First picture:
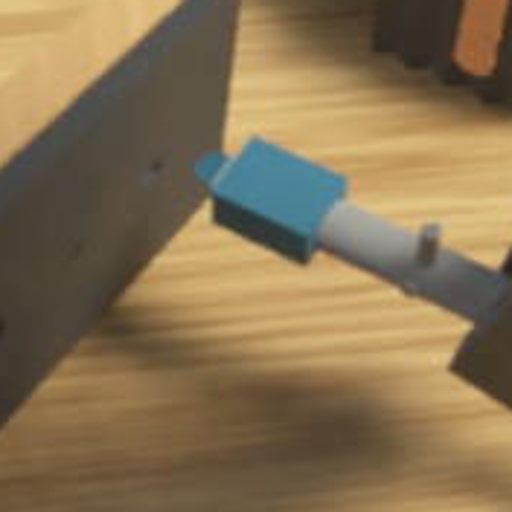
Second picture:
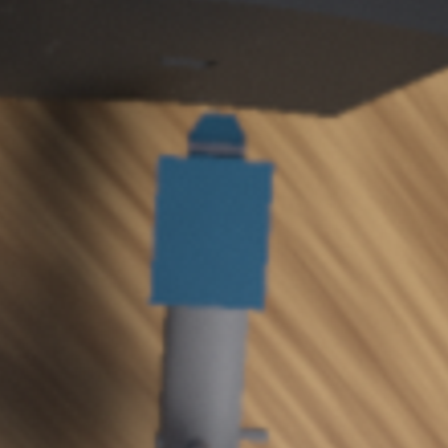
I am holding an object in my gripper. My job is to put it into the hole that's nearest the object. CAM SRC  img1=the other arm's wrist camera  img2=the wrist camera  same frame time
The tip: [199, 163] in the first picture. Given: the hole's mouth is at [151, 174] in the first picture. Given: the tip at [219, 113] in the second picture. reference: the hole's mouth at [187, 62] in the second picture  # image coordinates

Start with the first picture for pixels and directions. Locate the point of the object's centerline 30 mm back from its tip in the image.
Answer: [410, 262]
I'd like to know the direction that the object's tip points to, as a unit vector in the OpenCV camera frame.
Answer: [-0.82, -0.41, 0.39]
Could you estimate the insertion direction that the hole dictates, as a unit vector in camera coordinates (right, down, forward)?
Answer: [-0.85, -0.34, 0.40]
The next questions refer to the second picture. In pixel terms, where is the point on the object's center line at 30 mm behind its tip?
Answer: [199, 427]
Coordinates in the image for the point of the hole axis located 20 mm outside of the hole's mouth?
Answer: [187, 264]
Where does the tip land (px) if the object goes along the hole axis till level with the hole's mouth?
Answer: [219, 57]
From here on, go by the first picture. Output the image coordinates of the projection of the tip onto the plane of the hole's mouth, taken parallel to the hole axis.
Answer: [160, 149]
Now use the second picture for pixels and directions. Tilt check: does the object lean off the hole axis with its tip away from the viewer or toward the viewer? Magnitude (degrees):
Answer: Toward, 3 degrees
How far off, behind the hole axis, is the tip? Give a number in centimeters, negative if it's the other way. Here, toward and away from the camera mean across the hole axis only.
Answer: -0.20
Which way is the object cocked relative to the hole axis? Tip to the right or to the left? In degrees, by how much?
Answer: Right, 4 degrees
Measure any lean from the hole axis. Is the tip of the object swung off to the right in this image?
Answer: Yes.
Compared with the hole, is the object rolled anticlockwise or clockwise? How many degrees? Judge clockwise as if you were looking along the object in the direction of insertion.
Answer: Anticlockwise, 18 degrees
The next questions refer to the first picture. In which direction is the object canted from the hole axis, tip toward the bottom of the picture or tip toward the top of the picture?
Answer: Up
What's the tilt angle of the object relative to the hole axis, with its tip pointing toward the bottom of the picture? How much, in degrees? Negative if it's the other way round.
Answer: -4
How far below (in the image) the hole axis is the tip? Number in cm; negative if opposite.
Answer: -0.35
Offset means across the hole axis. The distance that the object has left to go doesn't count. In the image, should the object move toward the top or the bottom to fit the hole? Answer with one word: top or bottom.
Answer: bottom
